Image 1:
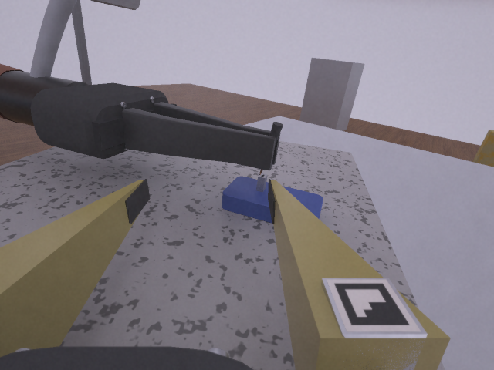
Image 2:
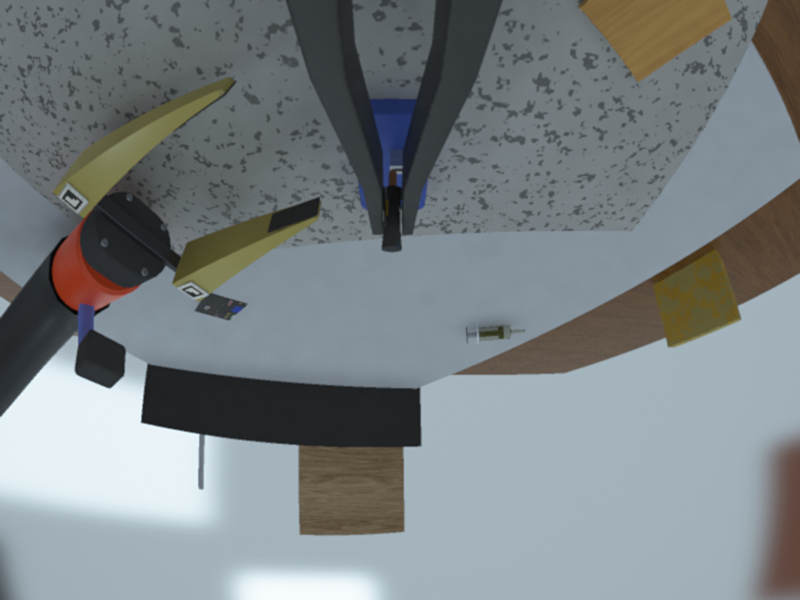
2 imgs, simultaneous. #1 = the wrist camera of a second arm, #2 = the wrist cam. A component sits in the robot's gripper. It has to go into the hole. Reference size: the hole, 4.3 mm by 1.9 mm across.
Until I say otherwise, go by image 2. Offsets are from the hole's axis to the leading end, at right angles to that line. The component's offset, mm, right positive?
-2.5 mm
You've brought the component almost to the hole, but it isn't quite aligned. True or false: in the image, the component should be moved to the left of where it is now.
False
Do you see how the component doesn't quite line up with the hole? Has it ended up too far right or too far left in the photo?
It's ended up too far left.
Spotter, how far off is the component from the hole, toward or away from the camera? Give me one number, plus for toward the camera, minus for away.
+1.6 mm
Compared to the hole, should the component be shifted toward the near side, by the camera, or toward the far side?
Toward the far side, 1.6 mm.
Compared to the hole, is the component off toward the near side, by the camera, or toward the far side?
Toward the near side, 1.6 mm.
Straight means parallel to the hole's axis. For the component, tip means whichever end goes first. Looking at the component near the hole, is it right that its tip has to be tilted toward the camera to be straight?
No
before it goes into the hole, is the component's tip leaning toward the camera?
yes
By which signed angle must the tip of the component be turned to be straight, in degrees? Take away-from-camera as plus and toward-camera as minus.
+11°
